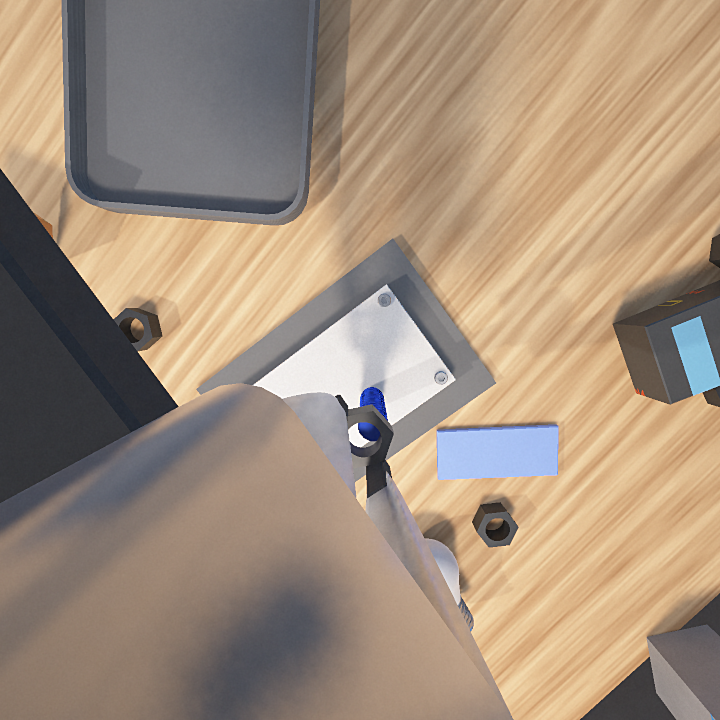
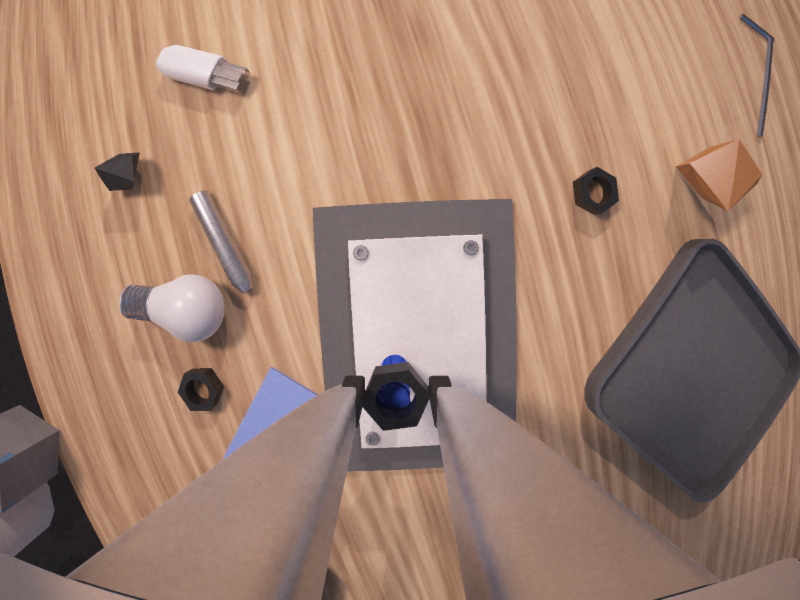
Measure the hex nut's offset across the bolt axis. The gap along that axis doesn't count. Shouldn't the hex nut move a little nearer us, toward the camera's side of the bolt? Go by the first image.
Yes
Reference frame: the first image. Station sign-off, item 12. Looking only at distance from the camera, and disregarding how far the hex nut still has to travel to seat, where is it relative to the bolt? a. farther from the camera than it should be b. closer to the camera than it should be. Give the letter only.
a
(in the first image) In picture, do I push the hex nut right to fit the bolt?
Yes
